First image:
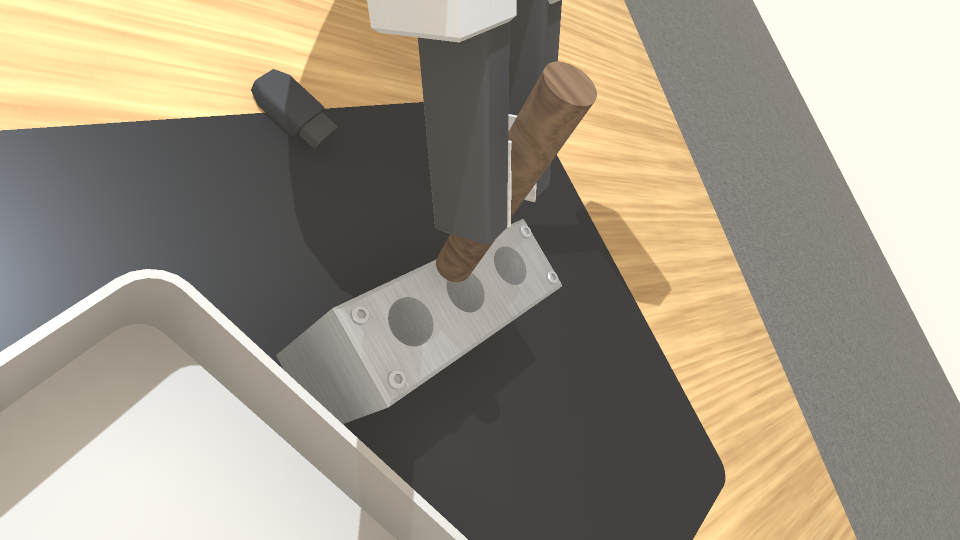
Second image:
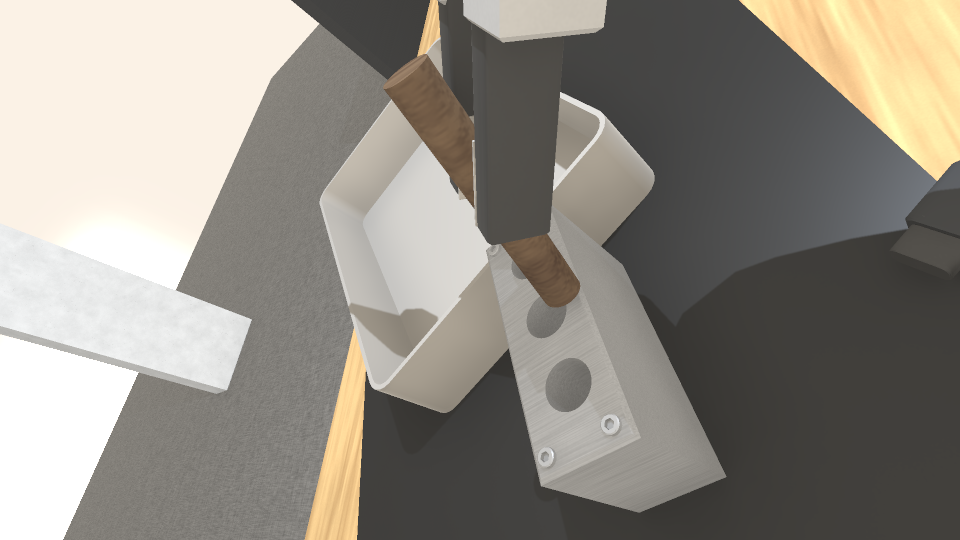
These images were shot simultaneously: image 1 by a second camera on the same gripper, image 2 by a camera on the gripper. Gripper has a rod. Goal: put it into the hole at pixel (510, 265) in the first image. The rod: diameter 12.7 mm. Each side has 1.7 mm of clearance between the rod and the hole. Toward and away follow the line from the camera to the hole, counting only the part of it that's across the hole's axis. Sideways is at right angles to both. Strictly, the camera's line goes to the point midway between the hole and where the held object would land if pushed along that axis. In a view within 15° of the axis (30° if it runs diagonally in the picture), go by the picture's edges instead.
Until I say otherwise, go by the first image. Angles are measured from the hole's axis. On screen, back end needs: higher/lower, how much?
Lower, 12°
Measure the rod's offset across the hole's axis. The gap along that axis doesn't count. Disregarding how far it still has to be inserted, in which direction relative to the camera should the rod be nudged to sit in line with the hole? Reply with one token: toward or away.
away
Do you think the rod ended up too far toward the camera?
Yes
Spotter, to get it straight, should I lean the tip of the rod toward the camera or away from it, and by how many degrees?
Toward the camera, 10°
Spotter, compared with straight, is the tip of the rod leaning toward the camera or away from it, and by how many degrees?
Away from the camera, 10°
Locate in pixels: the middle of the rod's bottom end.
(453,265)
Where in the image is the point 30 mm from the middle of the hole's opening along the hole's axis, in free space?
(566,232)
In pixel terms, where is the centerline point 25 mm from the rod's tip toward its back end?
(479,226)
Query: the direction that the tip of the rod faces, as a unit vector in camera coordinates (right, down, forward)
[-0.35, 0.47, 0.81]
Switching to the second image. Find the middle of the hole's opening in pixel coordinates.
(567,384)
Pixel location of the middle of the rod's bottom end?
(561,291)
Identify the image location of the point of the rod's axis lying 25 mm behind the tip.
(523,237)
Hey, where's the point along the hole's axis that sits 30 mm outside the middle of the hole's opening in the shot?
(499,350)
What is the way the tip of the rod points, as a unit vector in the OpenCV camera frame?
[0.53, 0.65, 0.54]
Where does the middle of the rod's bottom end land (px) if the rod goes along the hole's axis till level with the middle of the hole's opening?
(567,295)
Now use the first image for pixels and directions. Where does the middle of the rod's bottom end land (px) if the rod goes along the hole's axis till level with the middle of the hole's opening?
(449,268)
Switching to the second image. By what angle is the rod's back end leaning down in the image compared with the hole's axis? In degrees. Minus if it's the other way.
-16
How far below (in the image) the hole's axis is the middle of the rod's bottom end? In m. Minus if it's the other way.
-0.0232
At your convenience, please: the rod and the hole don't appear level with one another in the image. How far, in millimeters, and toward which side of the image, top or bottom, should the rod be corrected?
Toward the bottom, 23.2 mm
